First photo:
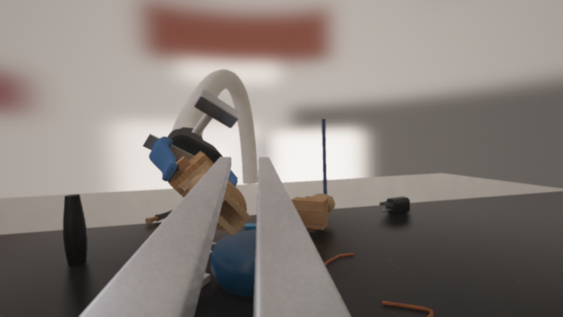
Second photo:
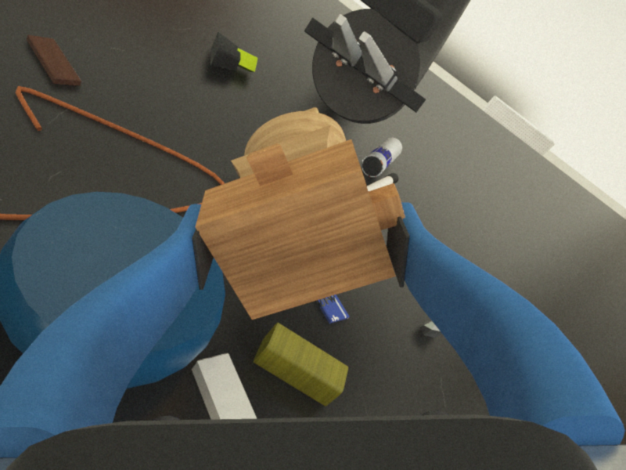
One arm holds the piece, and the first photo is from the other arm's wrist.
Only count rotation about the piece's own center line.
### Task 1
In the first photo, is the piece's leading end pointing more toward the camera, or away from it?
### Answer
Toward
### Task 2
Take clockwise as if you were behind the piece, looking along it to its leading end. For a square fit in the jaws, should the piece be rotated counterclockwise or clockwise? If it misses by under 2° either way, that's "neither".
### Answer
Clockwise
